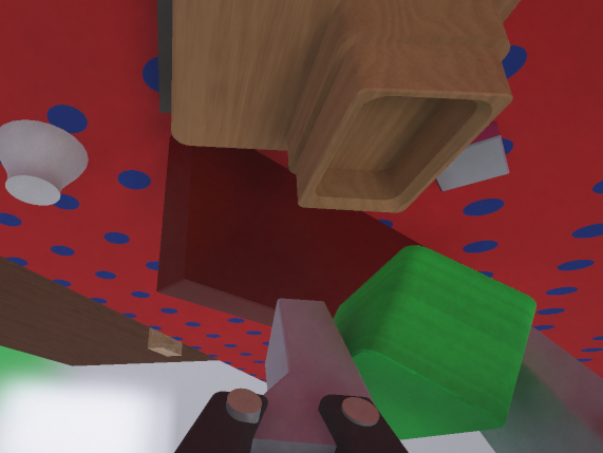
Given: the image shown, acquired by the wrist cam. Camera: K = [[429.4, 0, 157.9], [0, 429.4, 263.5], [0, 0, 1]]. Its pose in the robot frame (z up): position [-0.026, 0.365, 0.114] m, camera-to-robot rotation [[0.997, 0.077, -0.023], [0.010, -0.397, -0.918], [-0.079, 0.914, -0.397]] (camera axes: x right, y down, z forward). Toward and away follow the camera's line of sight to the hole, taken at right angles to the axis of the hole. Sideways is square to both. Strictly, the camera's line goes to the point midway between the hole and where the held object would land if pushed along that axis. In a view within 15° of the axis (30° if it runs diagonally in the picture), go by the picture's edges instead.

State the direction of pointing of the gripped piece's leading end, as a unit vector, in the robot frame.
[0.46, -0.02, -0.89]
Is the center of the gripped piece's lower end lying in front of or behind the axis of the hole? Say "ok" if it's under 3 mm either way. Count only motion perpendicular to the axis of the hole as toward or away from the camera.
ok
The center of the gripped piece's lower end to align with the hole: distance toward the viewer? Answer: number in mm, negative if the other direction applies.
+1
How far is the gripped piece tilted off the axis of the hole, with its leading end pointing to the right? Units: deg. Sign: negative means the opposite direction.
+22.7
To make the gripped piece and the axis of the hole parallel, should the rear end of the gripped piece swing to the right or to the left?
right
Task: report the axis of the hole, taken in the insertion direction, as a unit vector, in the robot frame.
[0.00, 0.00, -1.00]
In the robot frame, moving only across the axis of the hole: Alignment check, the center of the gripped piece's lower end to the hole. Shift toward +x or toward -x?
-x
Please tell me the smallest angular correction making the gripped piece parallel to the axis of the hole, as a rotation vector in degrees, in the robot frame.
[1, 28, 0]
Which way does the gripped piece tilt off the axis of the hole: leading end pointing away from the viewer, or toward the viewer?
away
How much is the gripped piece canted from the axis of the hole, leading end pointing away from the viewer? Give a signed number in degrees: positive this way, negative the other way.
+16.1
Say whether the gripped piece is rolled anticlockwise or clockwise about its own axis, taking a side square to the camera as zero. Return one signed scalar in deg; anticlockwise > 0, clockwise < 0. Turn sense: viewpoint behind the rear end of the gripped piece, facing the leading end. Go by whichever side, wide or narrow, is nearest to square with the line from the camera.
-18.9
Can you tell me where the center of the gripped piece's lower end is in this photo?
(418, 306)
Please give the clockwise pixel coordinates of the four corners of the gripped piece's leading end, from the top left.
(335, 309), (412, 238), (547, 302), (422, 356)
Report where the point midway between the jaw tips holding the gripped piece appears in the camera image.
(384, 341)
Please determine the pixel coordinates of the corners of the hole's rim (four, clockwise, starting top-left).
(369, 102), (488, 108), (395, 206), (312, 202)
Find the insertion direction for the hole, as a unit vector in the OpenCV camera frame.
[0.08, -0.91, 0.40]
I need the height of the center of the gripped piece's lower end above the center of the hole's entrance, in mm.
35 mm
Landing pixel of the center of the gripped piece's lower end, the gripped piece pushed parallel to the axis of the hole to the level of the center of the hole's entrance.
(394, 164)
